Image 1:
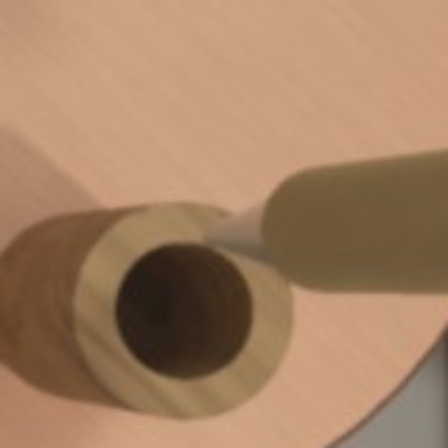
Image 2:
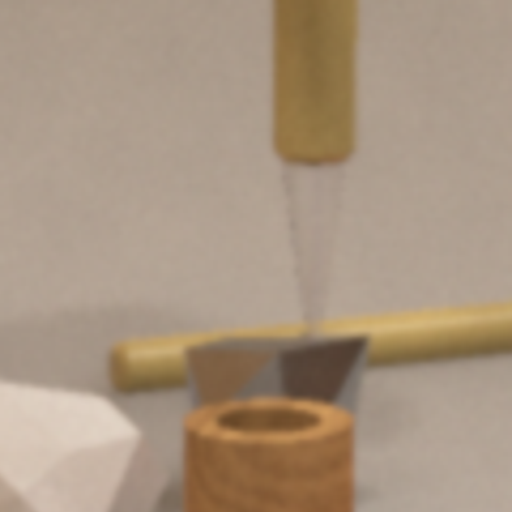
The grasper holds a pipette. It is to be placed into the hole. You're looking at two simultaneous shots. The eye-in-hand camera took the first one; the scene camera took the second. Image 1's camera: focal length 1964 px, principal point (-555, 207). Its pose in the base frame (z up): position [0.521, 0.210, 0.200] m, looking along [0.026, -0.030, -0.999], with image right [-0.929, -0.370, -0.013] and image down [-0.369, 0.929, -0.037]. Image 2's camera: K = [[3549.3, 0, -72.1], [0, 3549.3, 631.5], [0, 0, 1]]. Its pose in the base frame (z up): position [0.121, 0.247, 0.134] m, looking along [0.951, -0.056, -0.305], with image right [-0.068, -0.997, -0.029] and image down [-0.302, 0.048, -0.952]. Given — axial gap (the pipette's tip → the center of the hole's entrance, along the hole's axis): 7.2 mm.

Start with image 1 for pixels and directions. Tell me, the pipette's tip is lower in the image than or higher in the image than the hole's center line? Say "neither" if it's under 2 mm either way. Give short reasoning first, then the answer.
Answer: Tip at (210, 236), hole at (184, 310)
Gap along the axis ≈ 7.2 mm
Pushed straight in, it lands at (176, 238)
Its miss has a component of 72.5 px up in the image
Scale that way ≈ 12.7 px/mm
Offset = 72.5 / 12.7 = 5.7 mm
So: higher
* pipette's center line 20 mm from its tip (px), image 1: (325, 229)
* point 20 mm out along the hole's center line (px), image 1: (290, 315)
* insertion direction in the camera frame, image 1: [0.01, 0.04, 1.00]
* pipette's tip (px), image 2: (313, 343)
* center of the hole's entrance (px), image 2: (268, 420)
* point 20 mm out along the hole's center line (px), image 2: (268, 225)
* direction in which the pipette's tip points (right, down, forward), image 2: [0.03, 0.95, 0.30]
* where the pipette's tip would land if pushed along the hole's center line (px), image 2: (313, 411)
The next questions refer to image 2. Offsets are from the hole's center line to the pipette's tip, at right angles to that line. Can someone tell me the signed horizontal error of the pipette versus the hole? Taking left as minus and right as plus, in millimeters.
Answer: +4.6 mm
